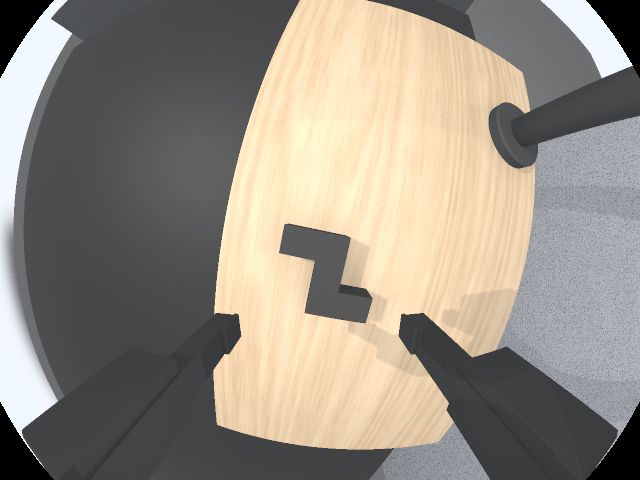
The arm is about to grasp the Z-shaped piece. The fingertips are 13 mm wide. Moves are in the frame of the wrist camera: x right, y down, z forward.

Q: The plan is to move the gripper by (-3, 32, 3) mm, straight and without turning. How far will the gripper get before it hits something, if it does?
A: All the way
